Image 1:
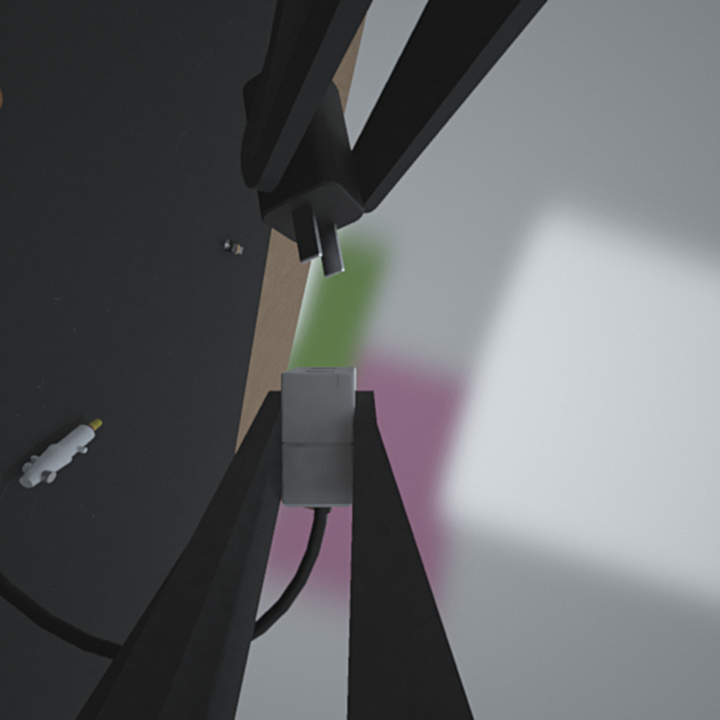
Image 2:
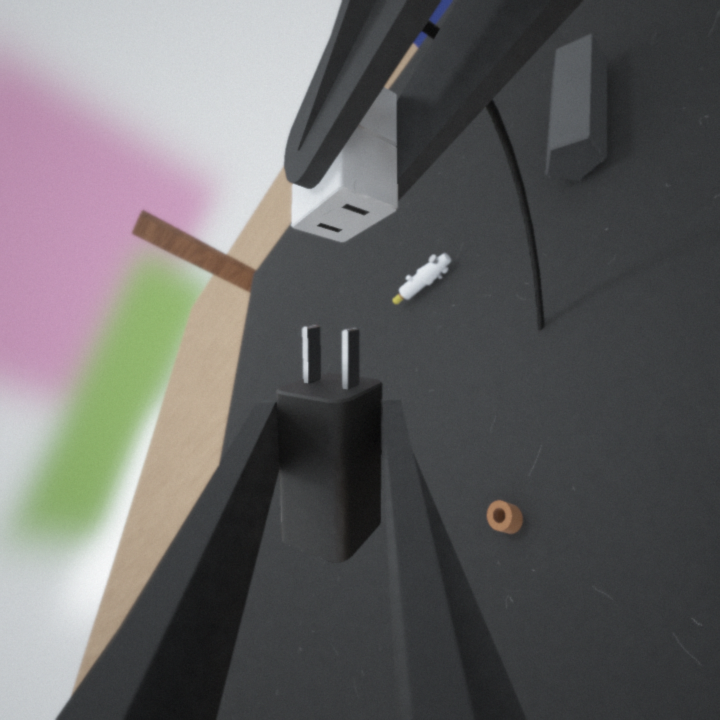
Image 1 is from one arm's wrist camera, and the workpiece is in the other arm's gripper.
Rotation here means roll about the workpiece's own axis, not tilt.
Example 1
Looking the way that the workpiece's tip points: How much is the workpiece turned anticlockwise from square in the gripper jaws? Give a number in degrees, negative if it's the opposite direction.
29

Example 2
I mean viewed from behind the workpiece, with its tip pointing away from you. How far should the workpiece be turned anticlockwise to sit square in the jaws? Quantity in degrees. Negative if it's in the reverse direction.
-29

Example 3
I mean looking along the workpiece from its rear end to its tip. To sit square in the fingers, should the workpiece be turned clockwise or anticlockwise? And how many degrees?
29° clockwise
